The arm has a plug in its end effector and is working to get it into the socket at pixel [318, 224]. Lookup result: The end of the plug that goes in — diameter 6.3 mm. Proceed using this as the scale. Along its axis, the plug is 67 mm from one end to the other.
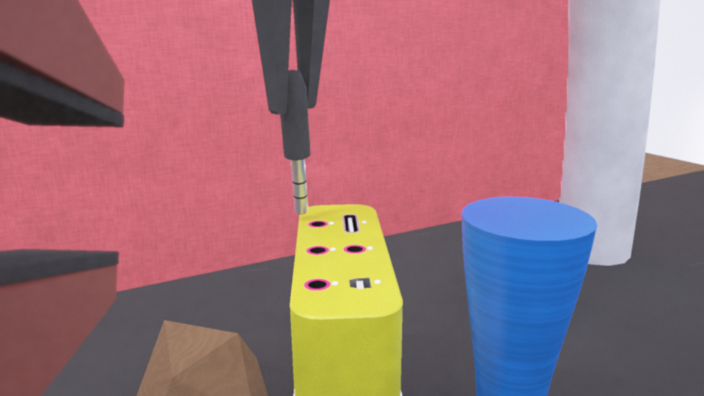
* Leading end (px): (301, 212)
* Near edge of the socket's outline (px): (318, 226)
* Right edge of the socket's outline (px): (325, 223)
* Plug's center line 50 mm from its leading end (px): (293, 111)
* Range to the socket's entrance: 24.9 cm
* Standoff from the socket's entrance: 0.004 m
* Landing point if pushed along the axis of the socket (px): (302, 219)
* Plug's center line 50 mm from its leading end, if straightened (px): (297, 105)
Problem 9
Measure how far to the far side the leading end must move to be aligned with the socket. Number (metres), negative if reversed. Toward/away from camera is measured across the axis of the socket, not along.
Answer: -0.006
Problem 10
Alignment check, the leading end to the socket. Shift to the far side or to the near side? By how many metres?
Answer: Near side, 0.006 m
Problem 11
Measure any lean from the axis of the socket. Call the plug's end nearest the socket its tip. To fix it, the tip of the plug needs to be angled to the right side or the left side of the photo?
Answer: It needs to be angled to the left side.
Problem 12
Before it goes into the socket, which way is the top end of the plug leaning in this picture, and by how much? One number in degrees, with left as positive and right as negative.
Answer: 2°
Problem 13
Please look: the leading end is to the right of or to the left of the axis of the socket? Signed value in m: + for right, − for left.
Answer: -0.007
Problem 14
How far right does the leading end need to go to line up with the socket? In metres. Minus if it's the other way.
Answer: 0.007
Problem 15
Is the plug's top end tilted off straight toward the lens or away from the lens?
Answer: Toward the lens, 13 degrees.
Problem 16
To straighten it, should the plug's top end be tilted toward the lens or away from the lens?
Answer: Away from the lens, 13 degrees.
